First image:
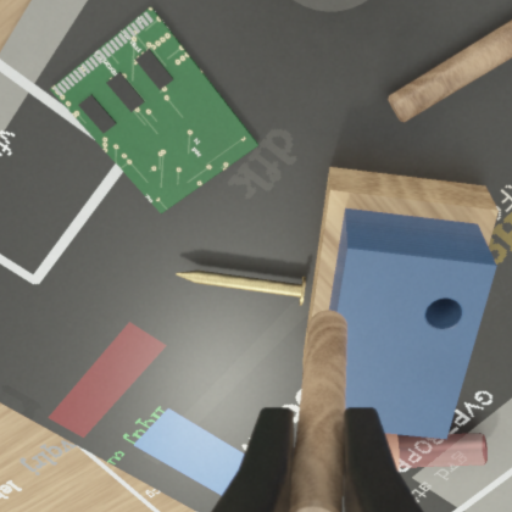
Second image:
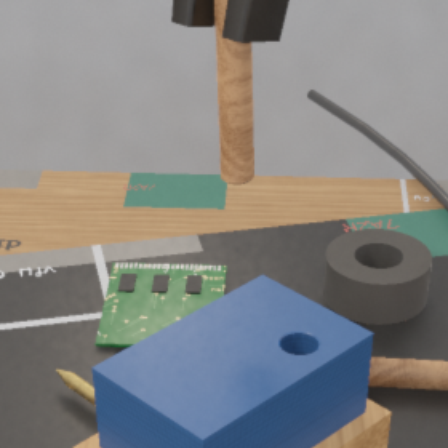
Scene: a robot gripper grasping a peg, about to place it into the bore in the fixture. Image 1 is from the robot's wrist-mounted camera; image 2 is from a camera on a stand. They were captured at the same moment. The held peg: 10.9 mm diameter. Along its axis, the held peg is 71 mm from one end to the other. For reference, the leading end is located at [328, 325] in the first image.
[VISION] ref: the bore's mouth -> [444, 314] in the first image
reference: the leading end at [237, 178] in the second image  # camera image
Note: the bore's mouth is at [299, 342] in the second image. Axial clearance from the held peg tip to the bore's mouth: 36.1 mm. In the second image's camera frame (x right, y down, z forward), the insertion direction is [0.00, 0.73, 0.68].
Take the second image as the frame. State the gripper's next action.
Swing the peg's rear end 2° toward the viewer, pivoting on its leading end. Move the peg 21.0 mm to the right and 39.2 mm toward the viewer. Then guide it straight in.
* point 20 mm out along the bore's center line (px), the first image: [453, 348]
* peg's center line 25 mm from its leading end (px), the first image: [324, 378]
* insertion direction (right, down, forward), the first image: [0.00, -0.50, 0.87]
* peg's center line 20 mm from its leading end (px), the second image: [236, 117]
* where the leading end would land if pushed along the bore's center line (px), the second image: [237, 275]
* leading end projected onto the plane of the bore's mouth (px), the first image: [327, 264]
